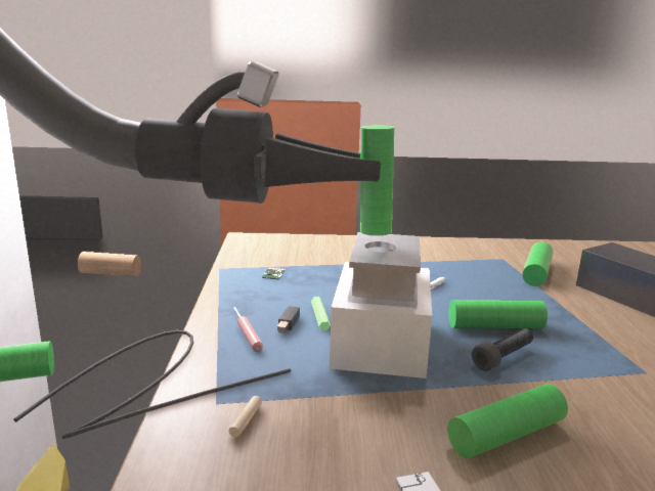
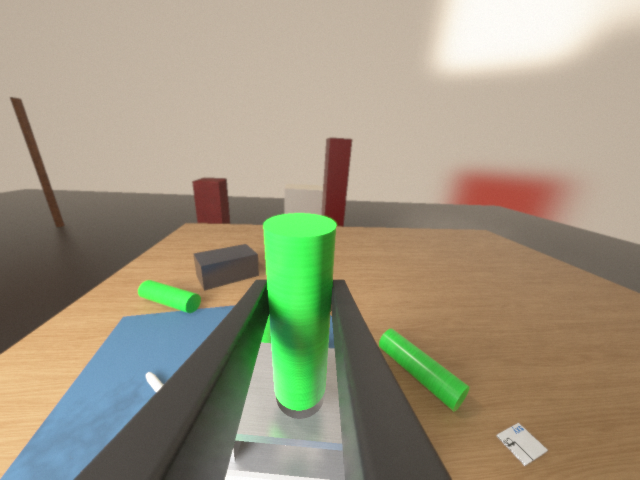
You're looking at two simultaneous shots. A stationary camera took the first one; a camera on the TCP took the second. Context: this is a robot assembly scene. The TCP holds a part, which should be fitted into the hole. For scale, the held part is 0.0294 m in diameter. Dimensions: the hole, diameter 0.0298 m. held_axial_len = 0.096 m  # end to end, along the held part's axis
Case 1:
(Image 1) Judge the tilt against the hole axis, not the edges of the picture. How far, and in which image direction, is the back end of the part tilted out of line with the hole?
2.4° to the left

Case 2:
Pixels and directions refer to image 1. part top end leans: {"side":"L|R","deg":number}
{"side":"L","deg":2.4}

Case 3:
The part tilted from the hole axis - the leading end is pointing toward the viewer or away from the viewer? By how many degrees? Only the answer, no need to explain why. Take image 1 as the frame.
1.6 degrees toward

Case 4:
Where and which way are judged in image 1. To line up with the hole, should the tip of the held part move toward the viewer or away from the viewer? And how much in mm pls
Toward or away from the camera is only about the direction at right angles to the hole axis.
0.2 mm toward

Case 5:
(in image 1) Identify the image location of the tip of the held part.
(376, 231)

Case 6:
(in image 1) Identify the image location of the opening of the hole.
(380, 246)

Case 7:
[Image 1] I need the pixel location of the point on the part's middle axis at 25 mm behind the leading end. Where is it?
(376, 205)

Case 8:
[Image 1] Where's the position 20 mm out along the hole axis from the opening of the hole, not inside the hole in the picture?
(381, 226)

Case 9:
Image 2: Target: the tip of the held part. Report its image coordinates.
(300, 383)

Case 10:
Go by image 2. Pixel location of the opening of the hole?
(300, 393)

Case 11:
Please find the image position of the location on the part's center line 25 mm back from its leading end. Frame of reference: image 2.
(300, 351)

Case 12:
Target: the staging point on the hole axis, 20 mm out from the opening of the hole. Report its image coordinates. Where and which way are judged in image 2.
(301, 369)

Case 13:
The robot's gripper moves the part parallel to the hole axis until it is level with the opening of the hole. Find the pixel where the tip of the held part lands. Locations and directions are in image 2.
(299, 400)

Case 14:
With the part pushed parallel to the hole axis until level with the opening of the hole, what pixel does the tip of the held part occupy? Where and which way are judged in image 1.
(375, 246)
